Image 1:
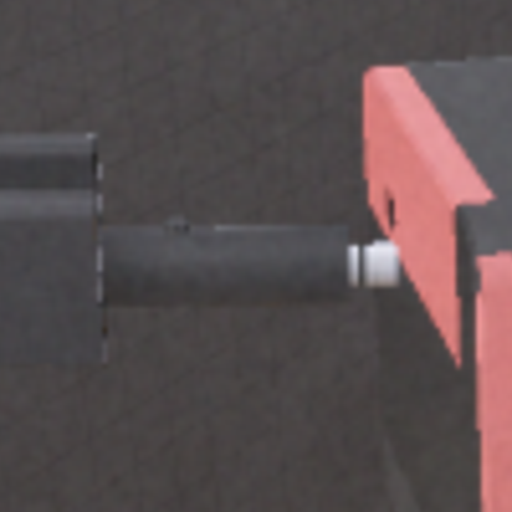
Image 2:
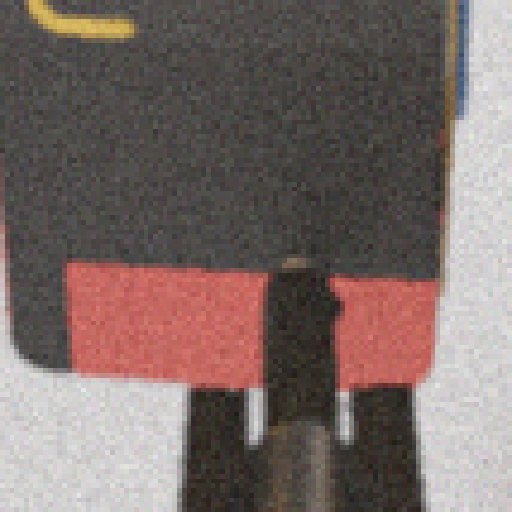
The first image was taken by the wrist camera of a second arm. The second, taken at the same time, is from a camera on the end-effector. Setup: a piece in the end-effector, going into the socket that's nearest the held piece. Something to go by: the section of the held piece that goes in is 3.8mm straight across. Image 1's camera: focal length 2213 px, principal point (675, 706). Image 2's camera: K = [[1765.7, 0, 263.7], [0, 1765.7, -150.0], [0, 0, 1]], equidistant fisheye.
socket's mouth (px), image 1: (390, 210)
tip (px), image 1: (396, 263)
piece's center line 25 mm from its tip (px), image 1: (136, 268)
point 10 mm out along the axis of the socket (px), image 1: (289, 220)
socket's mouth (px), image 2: (324, 306)
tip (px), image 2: (298, 271)
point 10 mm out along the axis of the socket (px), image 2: (315, 355)
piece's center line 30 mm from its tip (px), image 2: (300, 443)
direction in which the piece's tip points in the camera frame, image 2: [0.01, -0.32, 0.95]
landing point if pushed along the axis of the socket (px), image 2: (298, 270)
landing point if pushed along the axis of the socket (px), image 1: (399, 263)

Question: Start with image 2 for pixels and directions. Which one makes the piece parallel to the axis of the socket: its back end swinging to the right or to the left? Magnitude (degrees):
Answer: left, 7°

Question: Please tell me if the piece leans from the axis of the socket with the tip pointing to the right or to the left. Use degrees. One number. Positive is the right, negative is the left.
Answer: -7

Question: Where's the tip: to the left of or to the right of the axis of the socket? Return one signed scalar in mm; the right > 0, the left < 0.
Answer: -4

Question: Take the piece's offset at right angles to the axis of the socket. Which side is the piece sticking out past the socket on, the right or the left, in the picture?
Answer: left

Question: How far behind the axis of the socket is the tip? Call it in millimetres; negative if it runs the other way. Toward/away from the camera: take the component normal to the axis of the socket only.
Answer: -4

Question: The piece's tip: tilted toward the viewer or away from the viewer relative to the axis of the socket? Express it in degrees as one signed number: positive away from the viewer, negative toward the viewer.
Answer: -2

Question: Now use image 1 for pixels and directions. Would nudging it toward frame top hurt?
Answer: No

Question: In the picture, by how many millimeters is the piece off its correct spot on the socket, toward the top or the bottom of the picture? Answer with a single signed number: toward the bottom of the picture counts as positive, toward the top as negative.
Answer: +5 mm
